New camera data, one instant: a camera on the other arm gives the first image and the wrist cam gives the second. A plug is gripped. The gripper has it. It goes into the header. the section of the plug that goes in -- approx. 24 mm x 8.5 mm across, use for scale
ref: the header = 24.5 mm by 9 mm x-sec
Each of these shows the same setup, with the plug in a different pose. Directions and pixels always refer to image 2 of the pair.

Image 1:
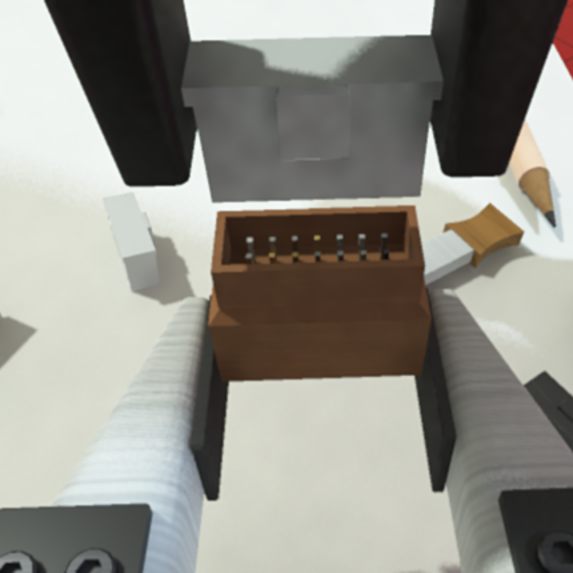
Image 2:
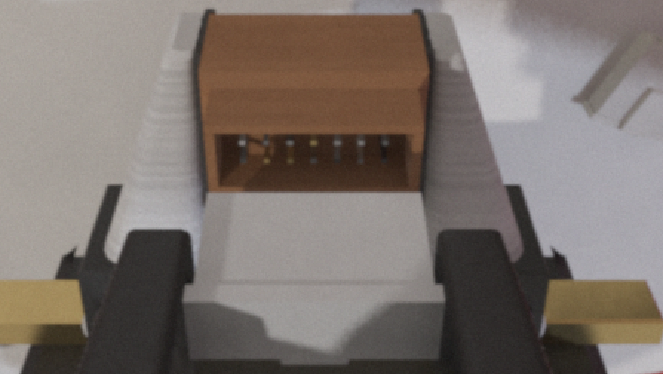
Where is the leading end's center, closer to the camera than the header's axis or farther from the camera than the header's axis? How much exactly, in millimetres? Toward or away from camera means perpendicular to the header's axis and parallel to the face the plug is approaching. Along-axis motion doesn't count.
0 mm
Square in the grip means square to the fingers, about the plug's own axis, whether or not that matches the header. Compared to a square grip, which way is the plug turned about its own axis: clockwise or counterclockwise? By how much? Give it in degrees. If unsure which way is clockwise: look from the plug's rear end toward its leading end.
0°

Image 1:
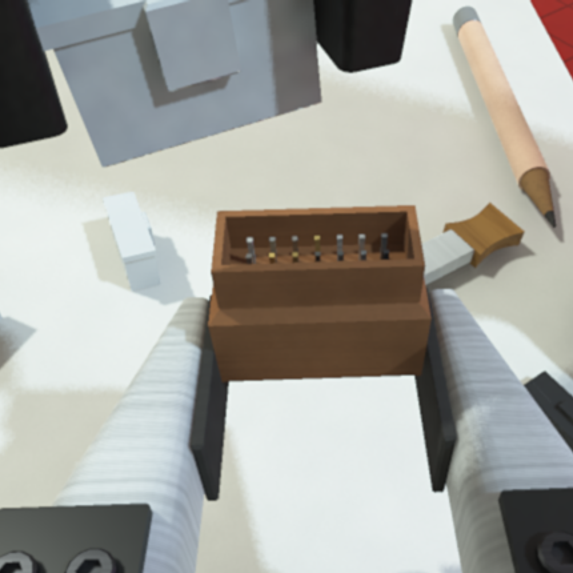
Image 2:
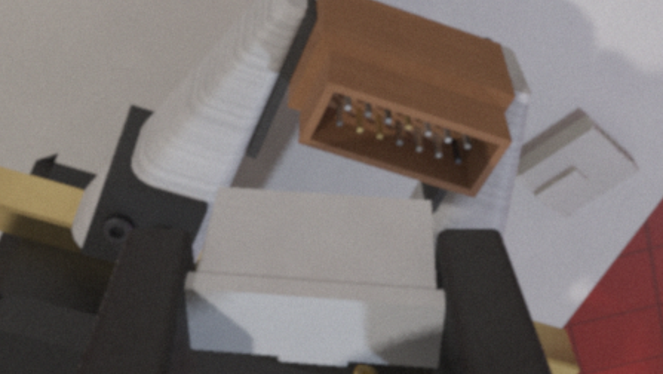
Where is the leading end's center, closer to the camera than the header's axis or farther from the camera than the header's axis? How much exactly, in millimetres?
5 mm closer
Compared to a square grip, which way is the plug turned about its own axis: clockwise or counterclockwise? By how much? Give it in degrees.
1° clockwise

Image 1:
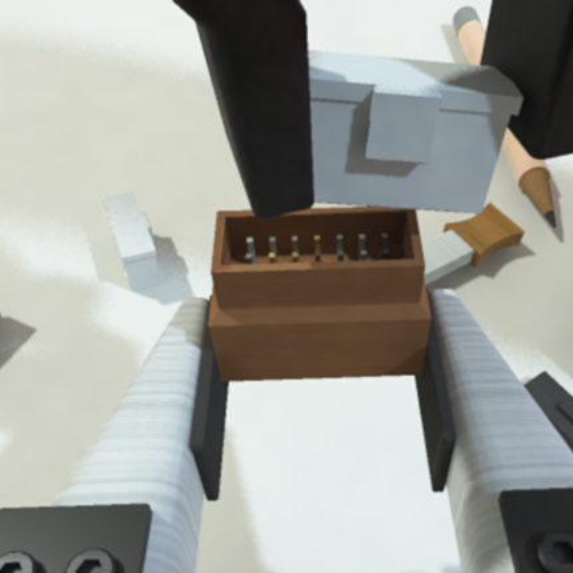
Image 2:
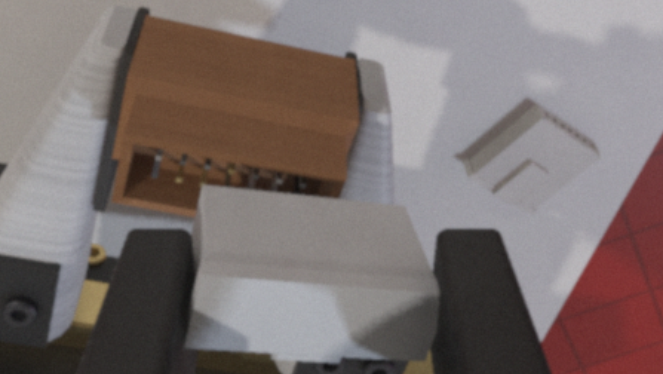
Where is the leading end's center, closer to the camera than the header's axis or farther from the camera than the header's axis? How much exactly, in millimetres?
1 mm closer
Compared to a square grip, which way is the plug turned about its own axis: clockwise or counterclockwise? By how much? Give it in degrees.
14° clockwise

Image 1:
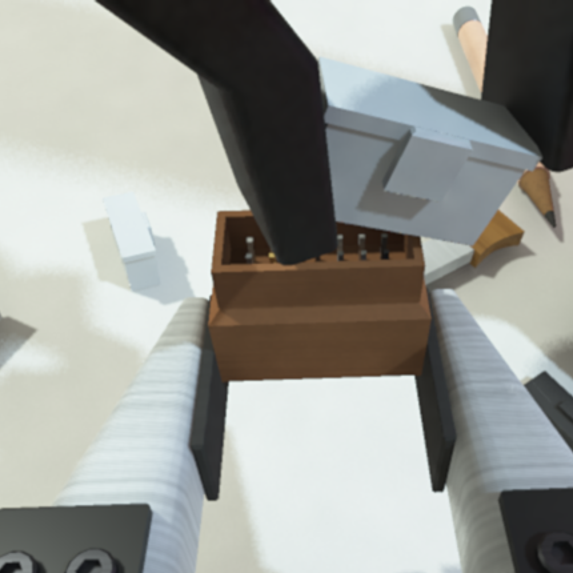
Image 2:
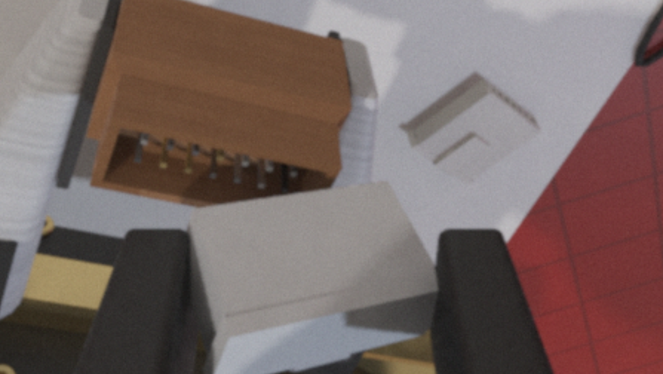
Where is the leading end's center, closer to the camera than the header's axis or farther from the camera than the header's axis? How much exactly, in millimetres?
2 mm farther
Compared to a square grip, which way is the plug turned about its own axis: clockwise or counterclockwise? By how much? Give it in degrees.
17° clockwise

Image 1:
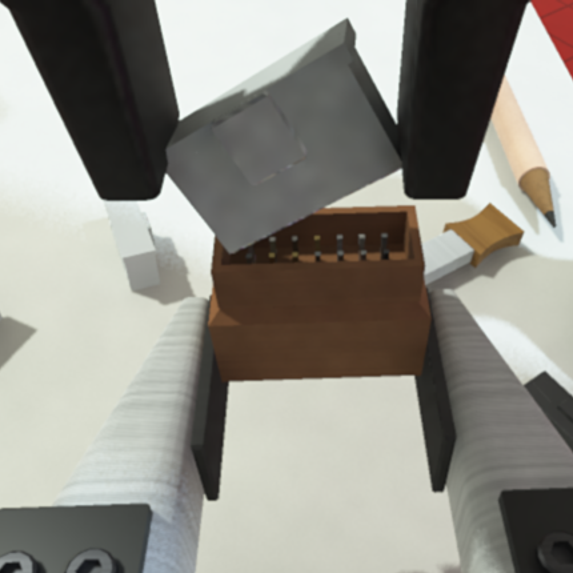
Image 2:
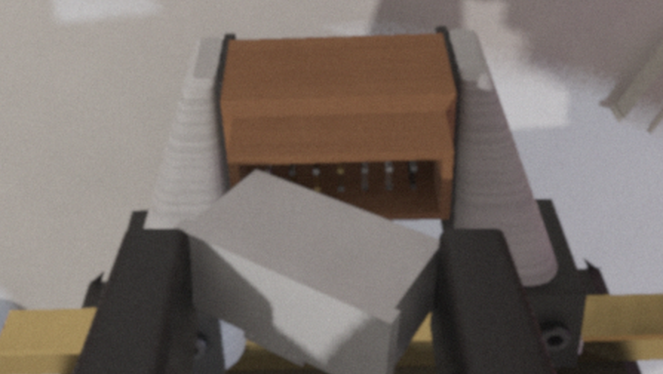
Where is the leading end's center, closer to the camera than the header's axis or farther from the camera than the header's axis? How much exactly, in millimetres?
0 mm
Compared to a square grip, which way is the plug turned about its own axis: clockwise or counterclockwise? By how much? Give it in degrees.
4° clockwise

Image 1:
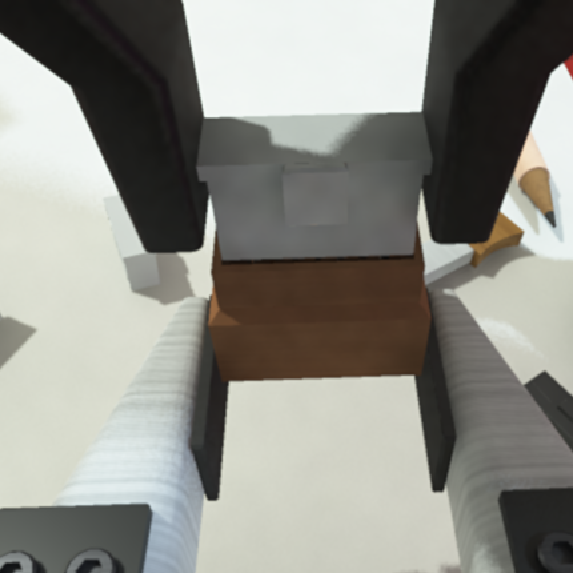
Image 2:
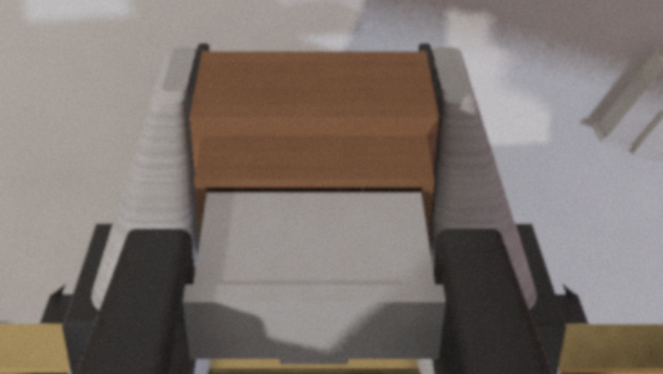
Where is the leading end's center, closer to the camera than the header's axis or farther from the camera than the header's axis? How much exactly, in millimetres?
0 mm
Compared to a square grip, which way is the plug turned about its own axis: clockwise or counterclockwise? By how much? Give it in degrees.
0°
